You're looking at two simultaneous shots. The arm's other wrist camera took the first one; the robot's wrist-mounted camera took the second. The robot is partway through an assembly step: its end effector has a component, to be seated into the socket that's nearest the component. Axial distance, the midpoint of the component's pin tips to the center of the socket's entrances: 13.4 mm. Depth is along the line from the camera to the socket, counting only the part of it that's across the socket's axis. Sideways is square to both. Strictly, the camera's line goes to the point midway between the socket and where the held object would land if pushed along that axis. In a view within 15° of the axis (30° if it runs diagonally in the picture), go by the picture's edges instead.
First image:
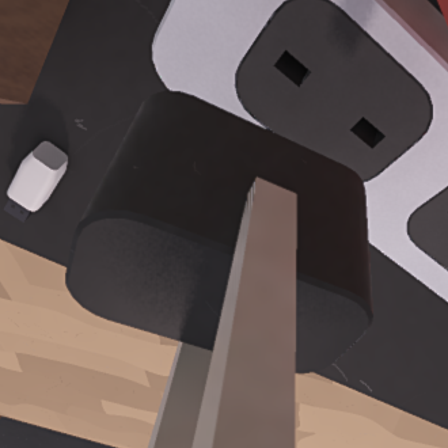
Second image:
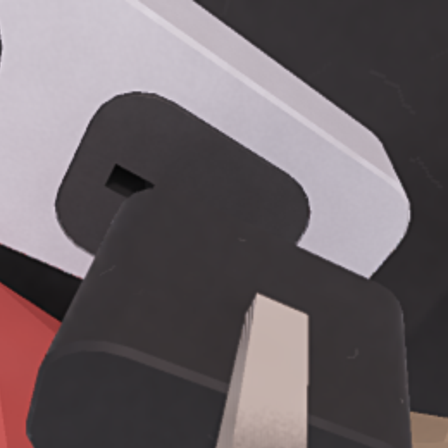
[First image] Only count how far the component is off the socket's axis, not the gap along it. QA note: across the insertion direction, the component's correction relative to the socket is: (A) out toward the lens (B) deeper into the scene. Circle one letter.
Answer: A
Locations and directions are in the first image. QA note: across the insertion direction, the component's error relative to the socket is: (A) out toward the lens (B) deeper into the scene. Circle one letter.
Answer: B
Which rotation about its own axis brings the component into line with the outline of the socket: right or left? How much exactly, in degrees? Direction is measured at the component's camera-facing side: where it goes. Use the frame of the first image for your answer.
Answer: right, 10°
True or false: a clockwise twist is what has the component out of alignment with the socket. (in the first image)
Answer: False
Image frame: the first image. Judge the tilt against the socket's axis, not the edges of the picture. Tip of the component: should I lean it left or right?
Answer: Right.
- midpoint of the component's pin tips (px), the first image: (257, 133)
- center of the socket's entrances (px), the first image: (331, 102)
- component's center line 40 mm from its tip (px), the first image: (229, 273)
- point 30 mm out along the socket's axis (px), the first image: (298, 182)
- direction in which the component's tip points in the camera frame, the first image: [0.04, -0.74, 0.67]
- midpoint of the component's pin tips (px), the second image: (265, 241)
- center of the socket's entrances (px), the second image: (187, 216)
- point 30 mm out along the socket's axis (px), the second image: (188, 320)
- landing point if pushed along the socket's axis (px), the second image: (258, 201)
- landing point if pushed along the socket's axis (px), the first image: (275, 102)
